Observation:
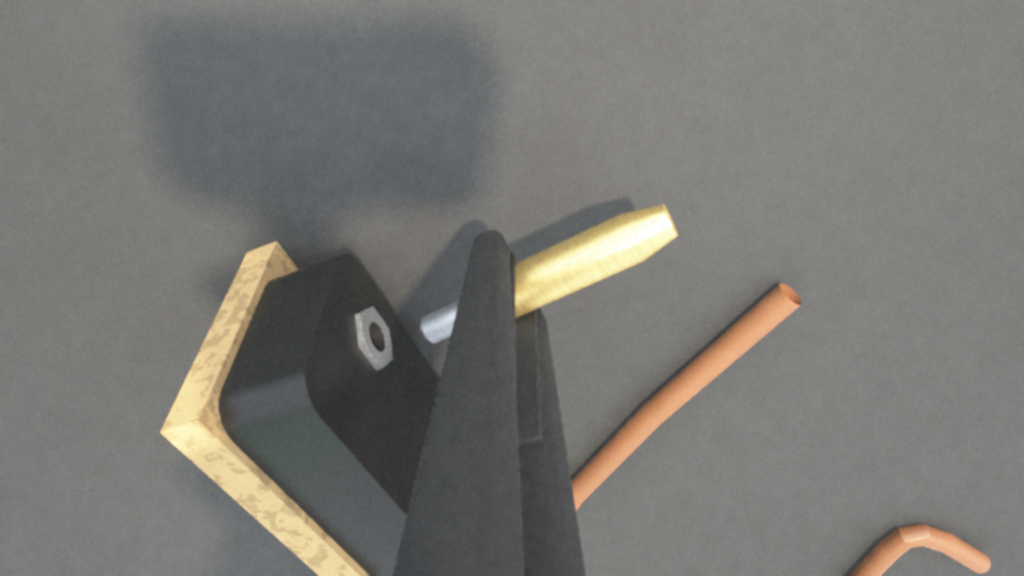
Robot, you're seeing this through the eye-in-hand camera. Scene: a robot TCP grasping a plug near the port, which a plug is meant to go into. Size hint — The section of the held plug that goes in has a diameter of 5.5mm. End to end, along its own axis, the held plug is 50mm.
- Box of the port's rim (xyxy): [369, 322, 385, 351]
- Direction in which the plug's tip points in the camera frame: [-0.86, 0.40, 0.31]

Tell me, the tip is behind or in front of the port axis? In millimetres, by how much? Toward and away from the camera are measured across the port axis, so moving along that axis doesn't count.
1.6 mm behind
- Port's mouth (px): (377, 336)
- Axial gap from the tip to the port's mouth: 9.2 mm

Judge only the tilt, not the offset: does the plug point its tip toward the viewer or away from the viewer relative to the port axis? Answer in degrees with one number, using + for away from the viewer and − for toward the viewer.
4.2

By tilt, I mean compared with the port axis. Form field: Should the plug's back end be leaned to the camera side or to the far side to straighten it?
The back end should be leaned 4.2° to the far side.
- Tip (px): (426, 331)
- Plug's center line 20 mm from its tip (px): (517, 290)
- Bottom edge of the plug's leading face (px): (430, 340)
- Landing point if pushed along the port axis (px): (383, 345)

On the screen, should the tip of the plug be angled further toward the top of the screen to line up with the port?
Yes

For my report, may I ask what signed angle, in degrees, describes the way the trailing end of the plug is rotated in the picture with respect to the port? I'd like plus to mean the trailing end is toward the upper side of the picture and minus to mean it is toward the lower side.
+6.3°
